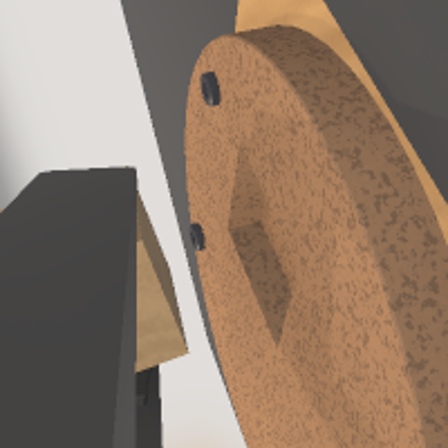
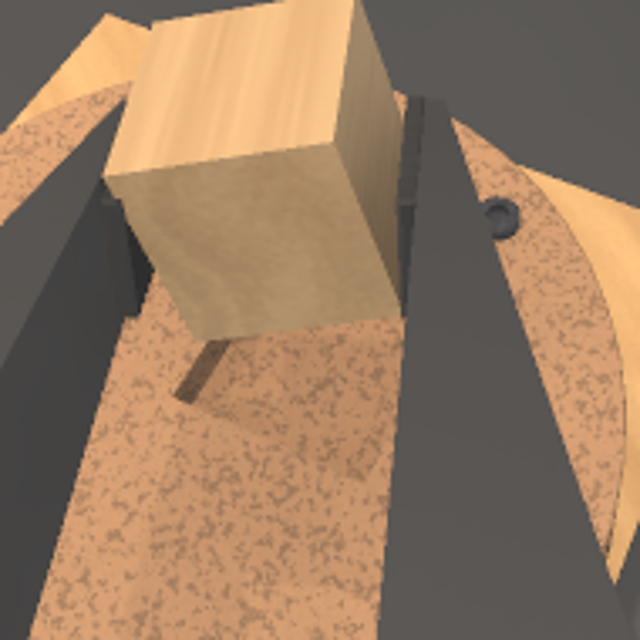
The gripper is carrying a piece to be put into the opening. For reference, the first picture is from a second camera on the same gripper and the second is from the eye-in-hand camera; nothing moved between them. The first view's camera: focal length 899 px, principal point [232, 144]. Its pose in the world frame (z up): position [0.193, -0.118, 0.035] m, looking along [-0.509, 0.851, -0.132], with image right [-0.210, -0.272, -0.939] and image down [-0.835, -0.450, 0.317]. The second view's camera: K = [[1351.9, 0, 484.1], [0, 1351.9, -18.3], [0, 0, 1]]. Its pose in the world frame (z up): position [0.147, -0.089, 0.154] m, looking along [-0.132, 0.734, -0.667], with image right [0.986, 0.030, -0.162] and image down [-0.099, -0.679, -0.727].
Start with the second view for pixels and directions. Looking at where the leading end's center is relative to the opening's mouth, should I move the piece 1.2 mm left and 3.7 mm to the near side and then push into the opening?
Not yet. Tilt the piece's tail end 10 degrees right and 12 degrees to the near side, pivoting on its leading end. Twist it 24 degrees clockwise, as seen from its tail end. Then make that move, and push it straight in.
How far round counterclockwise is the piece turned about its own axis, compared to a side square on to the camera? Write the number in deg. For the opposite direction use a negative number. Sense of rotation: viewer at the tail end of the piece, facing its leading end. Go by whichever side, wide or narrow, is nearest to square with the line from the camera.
-25
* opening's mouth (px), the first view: [258, 246]
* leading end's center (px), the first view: [157, 256]
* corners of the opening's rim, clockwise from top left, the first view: [239, 140], [297, 268], [277, 349], [227, 229]
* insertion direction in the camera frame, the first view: [0.94, -0.21, 0.27]
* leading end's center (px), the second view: [312, 245]
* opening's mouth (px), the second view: [319, 347]
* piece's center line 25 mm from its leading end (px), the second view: [239, 85]
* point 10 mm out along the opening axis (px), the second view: [311, 304]
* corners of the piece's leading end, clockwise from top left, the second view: [231, 185], [417, 157], [404, 315], [196, 342]
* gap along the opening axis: 16.3 mm
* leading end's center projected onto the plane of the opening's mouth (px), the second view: [324, 318]
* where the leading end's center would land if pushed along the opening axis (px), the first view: [250, 233]
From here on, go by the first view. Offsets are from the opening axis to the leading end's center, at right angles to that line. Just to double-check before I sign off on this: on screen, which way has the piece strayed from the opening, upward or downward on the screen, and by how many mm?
Upward, 2.4 mm
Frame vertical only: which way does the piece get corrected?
Toward the bottom
